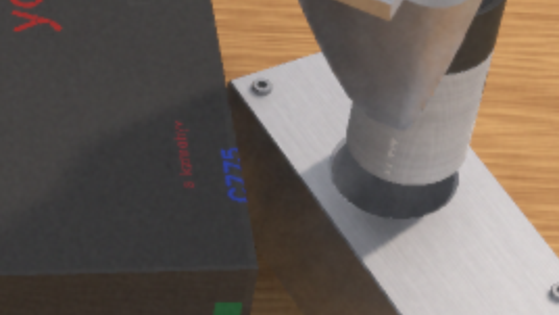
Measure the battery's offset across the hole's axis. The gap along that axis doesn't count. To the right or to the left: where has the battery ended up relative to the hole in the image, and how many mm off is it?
To the right, 1 mm
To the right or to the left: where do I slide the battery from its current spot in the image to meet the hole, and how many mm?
To the left, 1 mm
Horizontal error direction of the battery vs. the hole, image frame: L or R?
R
